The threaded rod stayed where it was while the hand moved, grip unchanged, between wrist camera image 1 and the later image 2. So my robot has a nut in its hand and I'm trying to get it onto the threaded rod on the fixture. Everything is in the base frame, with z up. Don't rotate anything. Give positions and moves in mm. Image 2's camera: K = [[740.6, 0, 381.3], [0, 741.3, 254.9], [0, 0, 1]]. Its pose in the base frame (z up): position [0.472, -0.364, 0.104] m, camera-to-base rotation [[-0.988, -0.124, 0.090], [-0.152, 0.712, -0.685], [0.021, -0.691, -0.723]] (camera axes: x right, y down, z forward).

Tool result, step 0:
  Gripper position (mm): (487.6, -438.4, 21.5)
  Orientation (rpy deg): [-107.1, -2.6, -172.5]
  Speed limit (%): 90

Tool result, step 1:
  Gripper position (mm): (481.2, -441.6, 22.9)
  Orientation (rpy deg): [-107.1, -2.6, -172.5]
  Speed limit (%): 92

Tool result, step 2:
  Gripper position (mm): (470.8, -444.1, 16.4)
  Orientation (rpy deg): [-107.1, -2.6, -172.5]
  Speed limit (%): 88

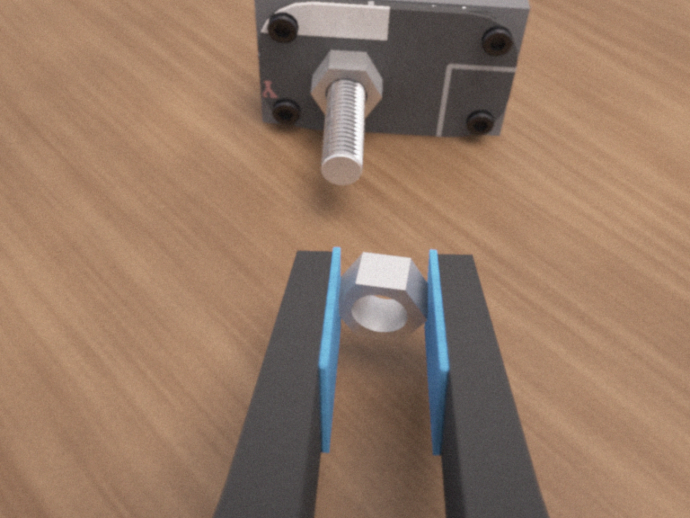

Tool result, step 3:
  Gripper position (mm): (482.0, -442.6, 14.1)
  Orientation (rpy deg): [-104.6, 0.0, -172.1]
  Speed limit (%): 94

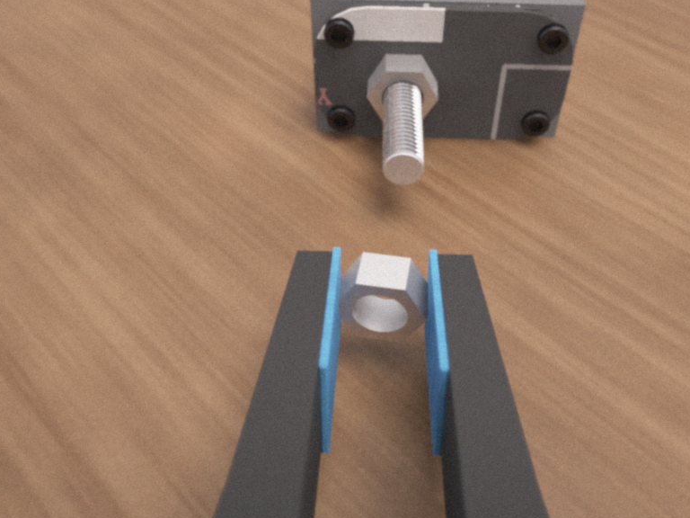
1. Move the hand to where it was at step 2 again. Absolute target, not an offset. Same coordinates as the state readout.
(470.8, -444.1, 16.4)
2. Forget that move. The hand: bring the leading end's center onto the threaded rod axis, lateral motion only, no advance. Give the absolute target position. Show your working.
Now at (482.0, -442.6, 14.1)
Move by (-2.9, -0.4, 0.1)
x: 482.0 - 2.9 = 479.1
y: -442.6 - 0.4 = -443.0
z: 14.1 + 0.1 = 14.2
=> (479.1, -443.0, 14.2)
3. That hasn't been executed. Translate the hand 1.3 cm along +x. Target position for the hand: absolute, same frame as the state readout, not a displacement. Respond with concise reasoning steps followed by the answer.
Now at (482.0, -442.6, 14.1)
Move by (13.0, 0.0, 0.0)
x: 482.0 + 13.0 = 495.0
y: -442.6 + 0.0 = -442.6
z: 14.1 + 0.0 = 14.1
=> (495.0, -442.6, 14.1)
